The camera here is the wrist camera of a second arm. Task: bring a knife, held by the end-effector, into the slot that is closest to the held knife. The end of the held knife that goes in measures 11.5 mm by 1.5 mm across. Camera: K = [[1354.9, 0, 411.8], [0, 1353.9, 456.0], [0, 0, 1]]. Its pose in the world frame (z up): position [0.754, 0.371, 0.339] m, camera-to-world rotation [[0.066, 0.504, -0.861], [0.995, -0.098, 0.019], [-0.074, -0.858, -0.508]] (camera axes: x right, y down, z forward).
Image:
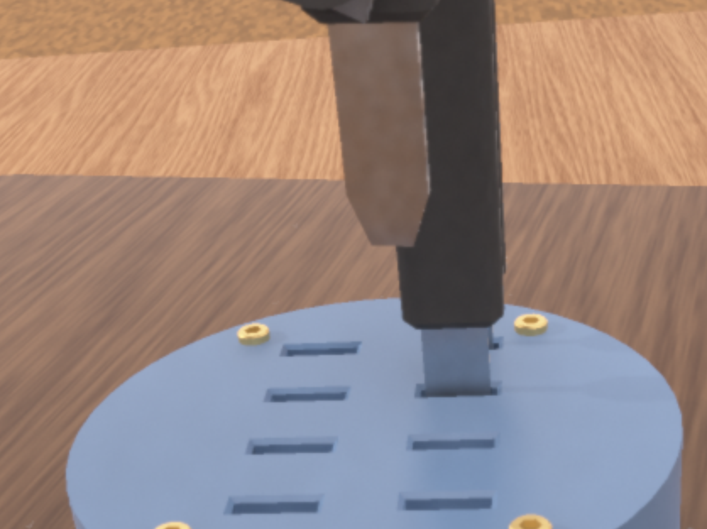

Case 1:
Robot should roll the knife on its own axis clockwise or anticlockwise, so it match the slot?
anticlockwise
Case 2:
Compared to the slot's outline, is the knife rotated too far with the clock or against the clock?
with
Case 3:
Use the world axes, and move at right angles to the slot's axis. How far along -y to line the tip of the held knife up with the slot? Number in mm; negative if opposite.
-5
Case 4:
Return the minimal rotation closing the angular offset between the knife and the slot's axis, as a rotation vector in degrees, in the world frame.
[0, -6, 0]
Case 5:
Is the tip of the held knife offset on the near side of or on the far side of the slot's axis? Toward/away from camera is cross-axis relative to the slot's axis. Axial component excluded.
Far side
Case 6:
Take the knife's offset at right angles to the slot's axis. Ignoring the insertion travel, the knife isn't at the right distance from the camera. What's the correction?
Bring it closer to the camera.
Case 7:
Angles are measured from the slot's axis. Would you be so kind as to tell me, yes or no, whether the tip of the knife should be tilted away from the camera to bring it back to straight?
No
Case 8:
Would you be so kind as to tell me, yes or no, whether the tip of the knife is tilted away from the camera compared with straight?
Yes
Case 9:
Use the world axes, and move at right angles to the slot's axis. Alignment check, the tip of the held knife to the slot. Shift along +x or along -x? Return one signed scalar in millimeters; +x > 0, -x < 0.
+4
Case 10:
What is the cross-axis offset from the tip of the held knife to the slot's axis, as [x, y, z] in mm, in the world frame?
[3.9, 4.9, 0.0]
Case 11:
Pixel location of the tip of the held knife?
(392, 244)
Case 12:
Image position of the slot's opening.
(447, 500)
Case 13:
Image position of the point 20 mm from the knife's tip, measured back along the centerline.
(380, 109)
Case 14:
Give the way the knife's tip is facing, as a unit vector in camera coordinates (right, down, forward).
[0.07, 0.80, 0.59]
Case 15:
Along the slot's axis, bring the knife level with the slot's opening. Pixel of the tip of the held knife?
(414, 490)
